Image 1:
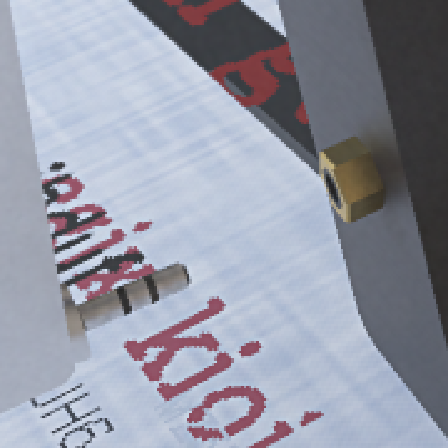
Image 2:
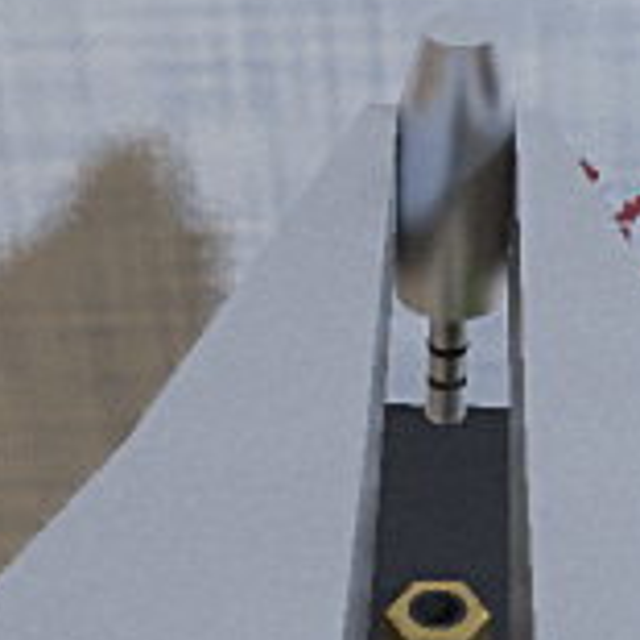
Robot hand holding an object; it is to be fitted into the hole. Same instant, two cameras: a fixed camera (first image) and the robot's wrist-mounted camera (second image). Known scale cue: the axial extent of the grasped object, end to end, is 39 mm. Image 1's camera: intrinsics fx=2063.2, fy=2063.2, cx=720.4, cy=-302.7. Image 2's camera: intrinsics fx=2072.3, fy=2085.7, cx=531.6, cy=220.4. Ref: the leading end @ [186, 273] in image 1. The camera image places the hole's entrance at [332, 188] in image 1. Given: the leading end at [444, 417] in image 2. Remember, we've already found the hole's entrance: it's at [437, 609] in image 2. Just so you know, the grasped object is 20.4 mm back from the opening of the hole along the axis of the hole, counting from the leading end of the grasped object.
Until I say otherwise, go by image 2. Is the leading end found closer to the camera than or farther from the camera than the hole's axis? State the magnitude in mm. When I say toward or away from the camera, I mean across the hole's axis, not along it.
farther, 2.7 mm

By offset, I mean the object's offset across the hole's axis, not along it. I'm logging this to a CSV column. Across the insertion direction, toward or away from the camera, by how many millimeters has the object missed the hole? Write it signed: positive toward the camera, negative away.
-2.7

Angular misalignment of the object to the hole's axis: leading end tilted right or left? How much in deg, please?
0°
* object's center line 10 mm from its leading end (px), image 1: [108, 306]
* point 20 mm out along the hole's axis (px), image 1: [184, 254]
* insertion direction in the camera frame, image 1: [0.84, -0.31, 0.45]
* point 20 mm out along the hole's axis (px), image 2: [443, 438]
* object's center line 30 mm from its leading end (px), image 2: [456, 128]
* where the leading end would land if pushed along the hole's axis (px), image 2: [439, 590]
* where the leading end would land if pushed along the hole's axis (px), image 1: [336, 205]

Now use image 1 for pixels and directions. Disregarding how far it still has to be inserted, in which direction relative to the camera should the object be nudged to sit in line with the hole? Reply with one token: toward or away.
toward

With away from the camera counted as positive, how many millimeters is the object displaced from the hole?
1.5 mm
